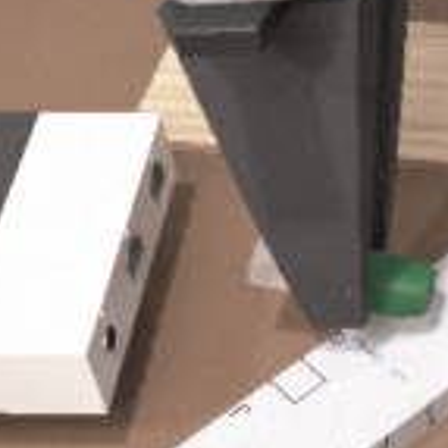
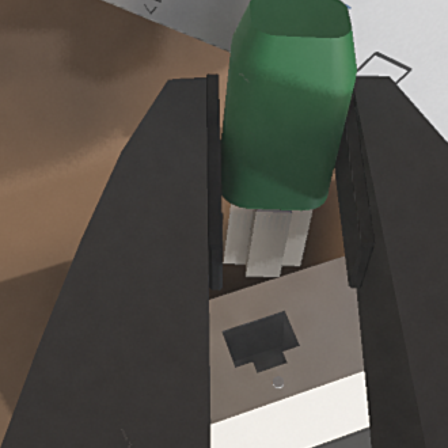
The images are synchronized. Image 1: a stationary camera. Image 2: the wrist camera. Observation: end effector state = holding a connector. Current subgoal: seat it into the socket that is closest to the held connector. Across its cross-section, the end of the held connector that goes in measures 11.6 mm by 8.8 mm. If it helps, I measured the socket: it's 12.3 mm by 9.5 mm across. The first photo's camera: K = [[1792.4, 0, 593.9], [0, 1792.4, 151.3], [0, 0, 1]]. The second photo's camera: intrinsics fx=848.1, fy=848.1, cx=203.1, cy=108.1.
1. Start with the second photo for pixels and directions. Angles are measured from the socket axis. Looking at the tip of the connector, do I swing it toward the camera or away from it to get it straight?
Away
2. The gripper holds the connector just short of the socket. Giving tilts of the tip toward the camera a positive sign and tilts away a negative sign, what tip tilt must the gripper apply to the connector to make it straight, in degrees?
-8°
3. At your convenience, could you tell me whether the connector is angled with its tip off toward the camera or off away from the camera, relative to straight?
Toward
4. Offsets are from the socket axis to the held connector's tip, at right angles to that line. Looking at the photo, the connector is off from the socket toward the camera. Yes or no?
No
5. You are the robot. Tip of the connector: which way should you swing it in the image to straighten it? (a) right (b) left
a
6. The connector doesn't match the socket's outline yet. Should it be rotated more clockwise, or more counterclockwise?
It should be rotated more counterclockwise.
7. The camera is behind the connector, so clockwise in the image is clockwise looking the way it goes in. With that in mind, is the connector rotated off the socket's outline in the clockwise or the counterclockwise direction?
It's rotated off in the clockwise direction.
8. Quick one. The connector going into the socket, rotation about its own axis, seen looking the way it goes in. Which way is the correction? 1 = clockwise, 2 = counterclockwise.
2
